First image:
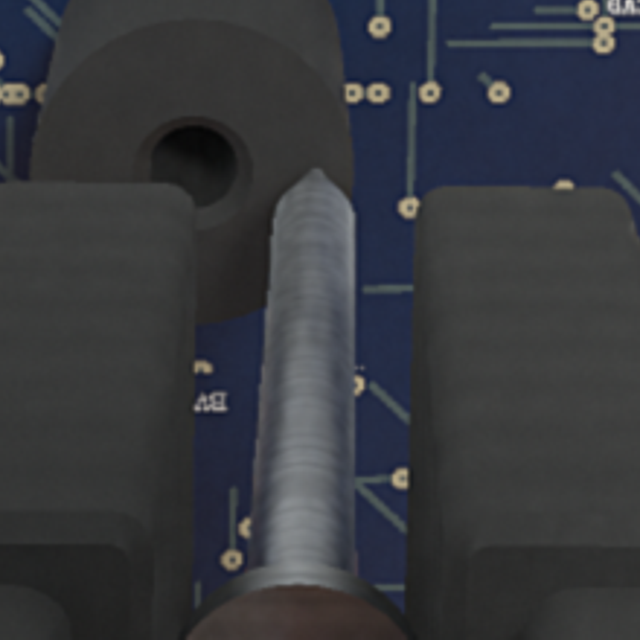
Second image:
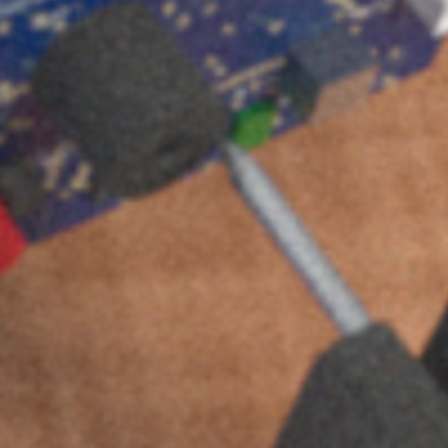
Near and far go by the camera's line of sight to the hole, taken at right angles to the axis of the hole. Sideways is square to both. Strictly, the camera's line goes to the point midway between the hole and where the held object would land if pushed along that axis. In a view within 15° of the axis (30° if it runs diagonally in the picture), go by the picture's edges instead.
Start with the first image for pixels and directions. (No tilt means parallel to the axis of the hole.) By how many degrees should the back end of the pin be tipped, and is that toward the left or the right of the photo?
3°, toward the right.

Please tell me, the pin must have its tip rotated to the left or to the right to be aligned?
To the left.

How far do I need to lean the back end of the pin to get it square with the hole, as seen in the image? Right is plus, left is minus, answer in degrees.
3°

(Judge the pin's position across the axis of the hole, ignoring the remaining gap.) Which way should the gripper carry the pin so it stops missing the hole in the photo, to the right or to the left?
It should carry it to the left.

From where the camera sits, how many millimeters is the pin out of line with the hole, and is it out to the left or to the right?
5 mm, to the right

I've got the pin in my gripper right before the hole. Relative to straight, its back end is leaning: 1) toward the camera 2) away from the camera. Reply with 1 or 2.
1

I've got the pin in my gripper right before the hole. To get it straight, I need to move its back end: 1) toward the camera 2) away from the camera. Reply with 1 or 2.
2
